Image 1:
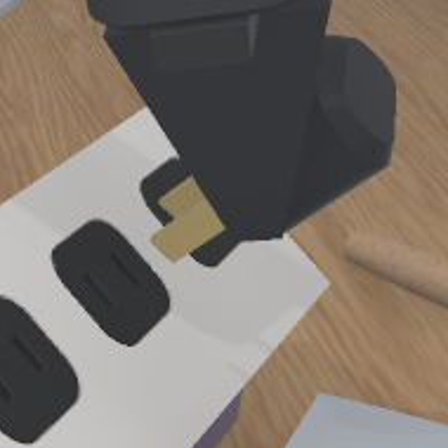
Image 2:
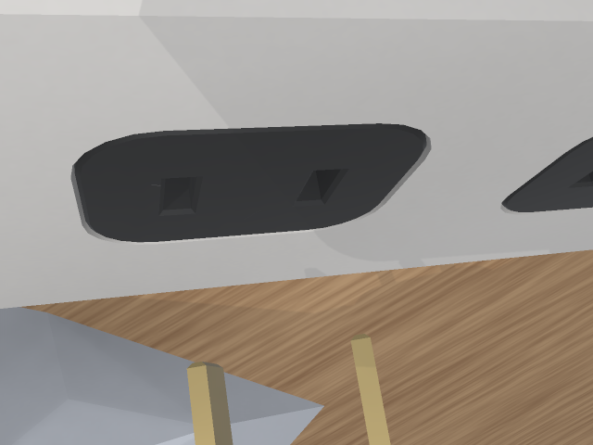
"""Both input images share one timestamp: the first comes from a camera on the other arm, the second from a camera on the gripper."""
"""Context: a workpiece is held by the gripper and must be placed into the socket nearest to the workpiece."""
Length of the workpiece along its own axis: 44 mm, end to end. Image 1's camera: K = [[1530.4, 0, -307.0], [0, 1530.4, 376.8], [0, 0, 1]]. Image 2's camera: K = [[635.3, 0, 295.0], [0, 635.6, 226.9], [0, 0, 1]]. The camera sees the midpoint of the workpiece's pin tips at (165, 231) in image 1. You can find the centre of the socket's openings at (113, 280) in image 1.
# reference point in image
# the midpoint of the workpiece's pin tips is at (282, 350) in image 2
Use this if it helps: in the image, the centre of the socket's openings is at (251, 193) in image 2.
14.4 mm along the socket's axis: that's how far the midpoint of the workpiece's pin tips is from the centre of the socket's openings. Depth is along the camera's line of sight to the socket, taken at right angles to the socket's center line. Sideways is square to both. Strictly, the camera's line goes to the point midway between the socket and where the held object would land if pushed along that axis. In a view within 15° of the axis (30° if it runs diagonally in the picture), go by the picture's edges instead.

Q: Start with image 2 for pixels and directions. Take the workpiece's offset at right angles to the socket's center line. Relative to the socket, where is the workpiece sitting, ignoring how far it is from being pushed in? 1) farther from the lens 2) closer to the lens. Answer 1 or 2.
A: 2
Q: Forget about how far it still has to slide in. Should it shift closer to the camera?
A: No
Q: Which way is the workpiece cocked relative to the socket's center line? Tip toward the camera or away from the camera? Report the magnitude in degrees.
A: toward, 4°
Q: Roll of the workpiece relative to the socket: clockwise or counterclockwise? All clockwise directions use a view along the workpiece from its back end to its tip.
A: counterclockwise
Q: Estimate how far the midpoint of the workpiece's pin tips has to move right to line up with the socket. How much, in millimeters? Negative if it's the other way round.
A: -0.6
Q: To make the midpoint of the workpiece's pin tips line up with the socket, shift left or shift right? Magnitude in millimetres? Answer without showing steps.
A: left, 0.6 mm
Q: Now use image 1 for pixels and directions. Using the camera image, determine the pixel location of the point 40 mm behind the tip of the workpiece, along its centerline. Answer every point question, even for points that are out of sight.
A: (351, 102)
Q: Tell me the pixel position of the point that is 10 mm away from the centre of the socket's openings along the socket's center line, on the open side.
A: (151, 250)
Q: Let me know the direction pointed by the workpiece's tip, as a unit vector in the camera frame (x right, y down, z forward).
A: [-0.56, 0.47, 0.68]
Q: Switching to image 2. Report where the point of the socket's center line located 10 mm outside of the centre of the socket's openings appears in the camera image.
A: (267, 301)
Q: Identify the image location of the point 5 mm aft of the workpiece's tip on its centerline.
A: (291, 414)
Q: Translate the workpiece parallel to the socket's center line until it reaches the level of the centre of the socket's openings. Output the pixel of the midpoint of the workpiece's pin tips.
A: (257, 187)
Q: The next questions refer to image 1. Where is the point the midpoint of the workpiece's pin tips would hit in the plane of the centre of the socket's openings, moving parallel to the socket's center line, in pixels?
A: (110, 275)
